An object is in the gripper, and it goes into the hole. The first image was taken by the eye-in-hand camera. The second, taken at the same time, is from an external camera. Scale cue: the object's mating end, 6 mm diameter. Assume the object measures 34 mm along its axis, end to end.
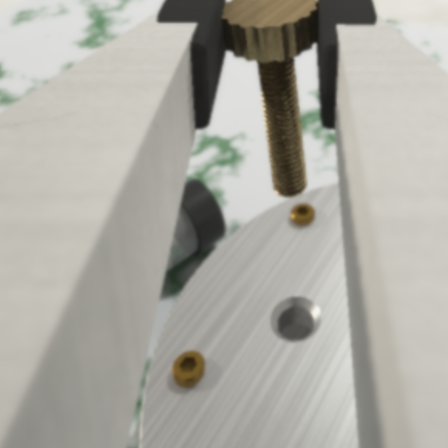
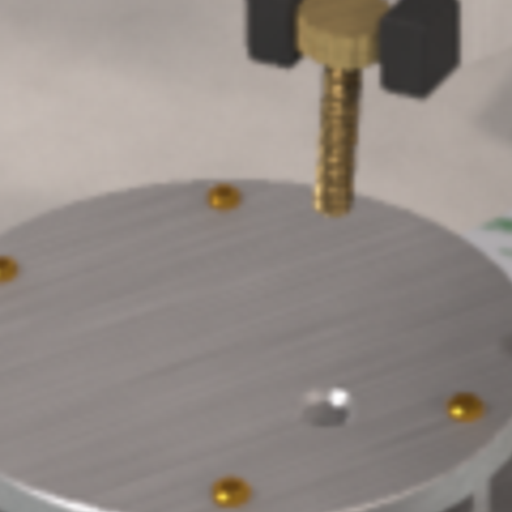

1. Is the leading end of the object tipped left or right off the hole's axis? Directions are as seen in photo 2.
Left

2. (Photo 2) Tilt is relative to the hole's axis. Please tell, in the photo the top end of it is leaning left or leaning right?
right

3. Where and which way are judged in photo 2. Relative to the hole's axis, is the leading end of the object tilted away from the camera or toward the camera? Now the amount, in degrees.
Away, 1.9 deg

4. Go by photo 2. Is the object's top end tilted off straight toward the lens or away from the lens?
Toward the lens, 1.9 degrees.

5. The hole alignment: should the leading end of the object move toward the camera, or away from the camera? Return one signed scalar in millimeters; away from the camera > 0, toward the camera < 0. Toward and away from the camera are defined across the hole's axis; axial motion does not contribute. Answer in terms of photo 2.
-1.8
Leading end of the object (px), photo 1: [290, 186]
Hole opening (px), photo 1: [295, 318]
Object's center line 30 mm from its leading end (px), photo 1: [272, 29]
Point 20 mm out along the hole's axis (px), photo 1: [293, 243]
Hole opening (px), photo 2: [325, 408]
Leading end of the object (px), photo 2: [333, 207]
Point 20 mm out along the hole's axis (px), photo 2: [325, 298]
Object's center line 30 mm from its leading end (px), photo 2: [345, 35]
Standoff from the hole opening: 35.2 mm
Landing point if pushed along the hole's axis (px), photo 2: [331, 402]
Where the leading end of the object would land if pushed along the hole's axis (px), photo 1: [295, 328]
